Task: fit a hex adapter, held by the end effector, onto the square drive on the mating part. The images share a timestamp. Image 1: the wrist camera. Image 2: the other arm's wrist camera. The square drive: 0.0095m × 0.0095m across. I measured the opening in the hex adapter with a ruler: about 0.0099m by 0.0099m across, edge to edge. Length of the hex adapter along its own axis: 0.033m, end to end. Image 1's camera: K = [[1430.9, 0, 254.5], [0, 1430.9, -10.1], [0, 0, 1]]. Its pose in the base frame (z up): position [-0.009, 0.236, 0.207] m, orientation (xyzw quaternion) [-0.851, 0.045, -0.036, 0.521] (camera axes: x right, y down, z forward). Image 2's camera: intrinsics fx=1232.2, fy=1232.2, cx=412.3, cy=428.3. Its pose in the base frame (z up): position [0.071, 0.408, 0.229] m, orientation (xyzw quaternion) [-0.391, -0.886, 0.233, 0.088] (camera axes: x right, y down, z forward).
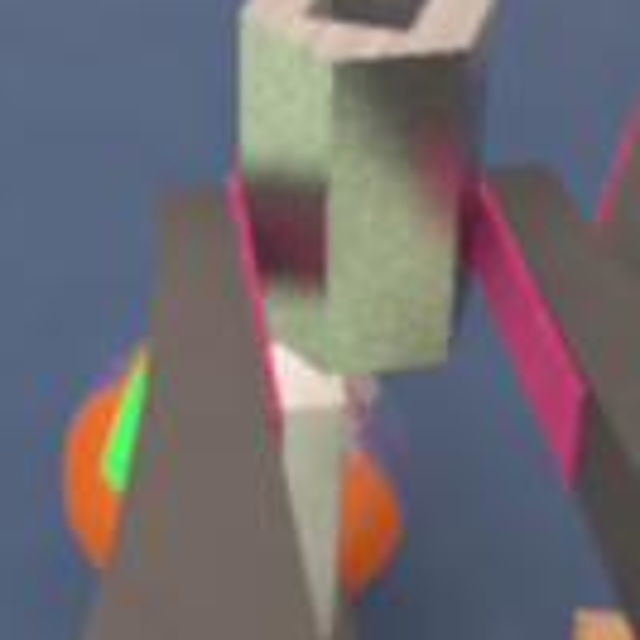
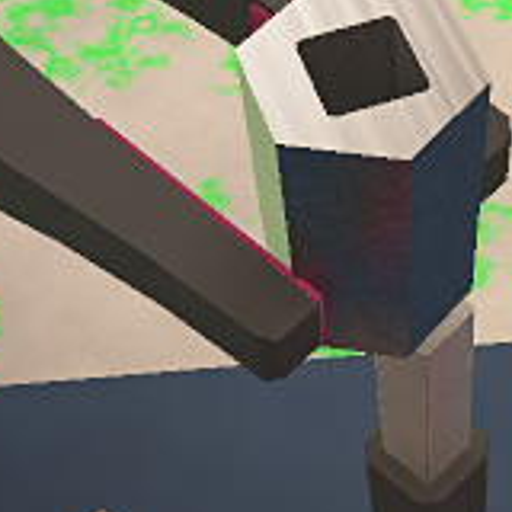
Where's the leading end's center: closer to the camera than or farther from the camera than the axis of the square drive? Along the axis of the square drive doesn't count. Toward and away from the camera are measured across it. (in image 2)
Closer
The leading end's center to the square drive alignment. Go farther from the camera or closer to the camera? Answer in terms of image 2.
Farther
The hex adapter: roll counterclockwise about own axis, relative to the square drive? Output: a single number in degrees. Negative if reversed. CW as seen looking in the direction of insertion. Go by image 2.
-26
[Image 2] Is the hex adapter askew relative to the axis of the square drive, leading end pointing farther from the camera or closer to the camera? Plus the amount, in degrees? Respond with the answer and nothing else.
Farther, 1°
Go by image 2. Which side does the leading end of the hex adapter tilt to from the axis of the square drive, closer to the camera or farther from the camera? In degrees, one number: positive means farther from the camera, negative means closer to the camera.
1
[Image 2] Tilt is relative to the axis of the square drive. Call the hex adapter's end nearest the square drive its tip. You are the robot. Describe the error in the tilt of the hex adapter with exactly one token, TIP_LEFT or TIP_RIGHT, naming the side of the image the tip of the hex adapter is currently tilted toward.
TIP_LEFT
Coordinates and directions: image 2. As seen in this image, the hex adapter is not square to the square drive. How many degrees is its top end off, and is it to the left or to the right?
2 degrees, to the right
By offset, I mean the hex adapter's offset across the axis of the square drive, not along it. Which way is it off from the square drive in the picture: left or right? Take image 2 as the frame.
Left
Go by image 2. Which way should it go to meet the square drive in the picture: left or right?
Right
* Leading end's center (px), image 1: (358, 304)
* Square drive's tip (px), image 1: (294, 375)
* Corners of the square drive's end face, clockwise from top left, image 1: (243, 347), (331, 341), (347, 404), (253, 410)
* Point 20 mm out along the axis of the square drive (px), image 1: (299, 216)
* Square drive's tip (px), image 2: (422, 311)
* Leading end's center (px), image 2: (370, 277)
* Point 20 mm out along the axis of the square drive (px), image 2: (418, 206)
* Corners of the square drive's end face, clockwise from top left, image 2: (367, 313), (420, 266), (477, 308), (424, 357)
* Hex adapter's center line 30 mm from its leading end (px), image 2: (363, 90)
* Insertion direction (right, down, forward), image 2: [0.03, 0.48, 0.88]
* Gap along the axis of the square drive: 10.8 mm
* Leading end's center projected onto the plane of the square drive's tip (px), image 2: (375, 329)
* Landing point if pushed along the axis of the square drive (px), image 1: (353, 387)
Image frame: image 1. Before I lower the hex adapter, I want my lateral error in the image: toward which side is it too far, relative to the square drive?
The right.
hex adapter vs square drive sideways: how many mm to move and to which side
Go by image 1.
6.2 mm, left
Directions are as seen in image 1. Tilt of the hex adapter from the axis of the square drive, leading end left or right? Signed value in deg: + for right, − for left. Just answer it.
1
